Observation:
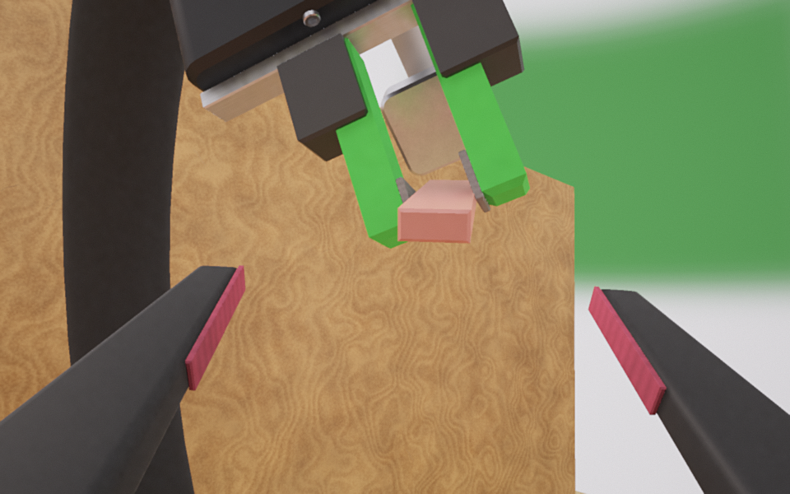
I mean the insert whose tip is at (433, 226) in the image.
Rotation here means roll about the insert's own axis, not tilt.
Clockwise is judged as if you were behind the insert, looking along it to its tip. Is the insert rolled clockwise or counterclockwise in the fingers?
counterclockwise

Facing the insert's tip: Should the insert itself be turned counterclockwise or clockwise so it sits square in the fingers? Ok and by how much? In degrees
counterclockwise, 24°

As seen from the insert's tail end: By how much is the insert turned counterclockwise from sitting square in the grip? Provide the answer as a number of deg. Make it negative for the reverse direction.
24

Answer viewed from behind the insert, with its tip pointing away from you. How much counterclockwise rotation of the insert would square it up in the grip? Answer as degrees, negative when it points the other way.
-24
